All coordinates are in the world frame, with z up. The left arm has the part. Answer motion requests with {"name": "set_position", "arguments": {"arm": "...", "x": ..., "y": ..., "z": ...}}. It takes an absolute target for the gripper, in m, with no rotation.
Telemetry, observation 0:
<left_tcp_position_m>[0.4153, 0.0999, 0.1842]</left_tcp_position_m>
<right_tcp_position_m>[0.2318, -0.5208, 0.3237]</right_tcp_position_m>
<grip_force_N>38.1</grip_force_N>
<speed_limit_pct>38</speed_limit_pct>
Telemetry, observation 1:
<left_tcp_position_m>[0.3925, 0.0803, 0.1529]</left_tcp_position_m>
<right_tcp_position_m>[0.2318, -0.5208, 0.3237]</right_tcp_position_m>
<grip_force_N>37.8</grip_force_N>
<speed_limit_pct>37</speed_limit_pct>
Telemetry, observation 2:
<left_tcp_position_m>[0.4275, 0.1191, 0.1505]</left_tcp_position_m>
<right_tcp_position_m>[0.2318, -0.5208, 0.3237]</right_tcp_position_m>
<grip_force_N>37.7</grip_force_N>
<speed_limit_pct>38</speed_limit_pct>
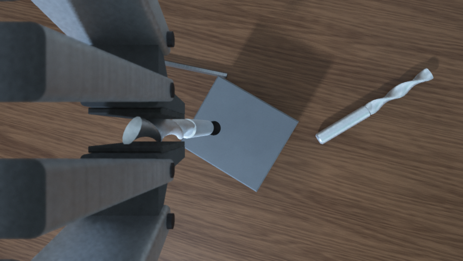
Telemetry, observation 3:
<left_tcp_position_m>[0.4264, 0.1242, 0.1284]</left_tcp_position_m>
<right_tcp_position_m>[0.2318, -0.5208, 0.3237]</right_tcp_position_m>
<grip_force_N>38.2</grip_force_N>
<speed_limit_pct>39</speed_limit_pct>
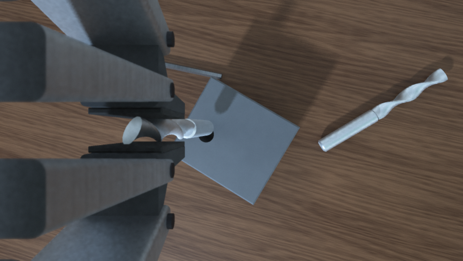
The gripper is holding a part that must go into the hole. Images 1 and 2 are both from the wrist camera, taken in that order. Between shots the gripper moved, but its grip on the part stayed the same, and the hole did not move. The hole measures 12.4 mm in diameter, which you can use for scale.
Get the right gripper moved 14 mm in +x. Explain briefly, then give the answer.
Now at [0.2318, -0.5208, 0.3237]
Move by [0.0140, 0.0000, 0.0000]
x: 0.2318 + 0.0140 = 0.2458
y: -0.5208 + 0.0000 = -0.5208
z: 0.3237 + 0.0000 = 0.3237
=> {"name": "set_position", "arguments": {"arm": "right", "x": 0.2458, "y": -0.5208, "z": 0.3237}}

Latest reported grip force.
38.2 N
